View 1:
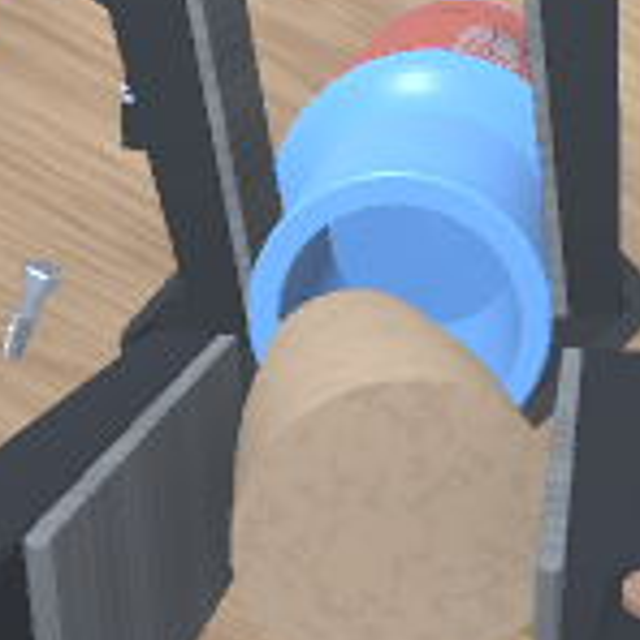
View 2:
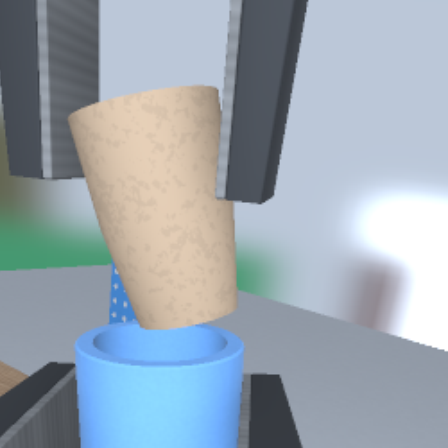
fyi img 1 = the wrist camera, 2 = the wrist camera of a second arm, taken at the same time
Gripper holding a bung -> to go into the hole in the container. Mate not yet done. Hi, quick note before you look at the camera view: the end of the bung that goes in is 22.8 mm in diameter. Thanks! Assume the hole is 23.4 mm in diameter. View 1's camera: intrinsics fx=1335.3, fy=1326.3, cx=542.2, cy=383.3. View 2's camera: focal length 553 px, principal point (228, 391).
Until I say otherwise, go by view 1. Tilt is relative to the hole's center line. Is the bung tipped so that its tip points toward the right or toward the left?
Its tip points toward the left.
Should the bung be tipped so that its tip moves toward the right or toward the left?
Its tip should move toward the right.
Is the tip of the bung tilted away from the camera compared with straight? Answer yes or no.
yes
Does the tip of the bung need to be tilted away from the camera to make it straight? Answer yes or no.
no
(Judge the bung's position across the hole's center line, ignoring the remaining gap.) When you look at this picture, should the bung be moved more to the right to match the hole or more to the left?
right
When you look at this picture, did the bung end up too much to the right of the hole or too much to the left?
left
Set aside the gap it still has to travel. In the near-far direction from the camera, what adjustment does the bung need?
Move it nearer the camera.
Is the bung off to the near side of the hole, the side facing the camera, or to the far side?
far
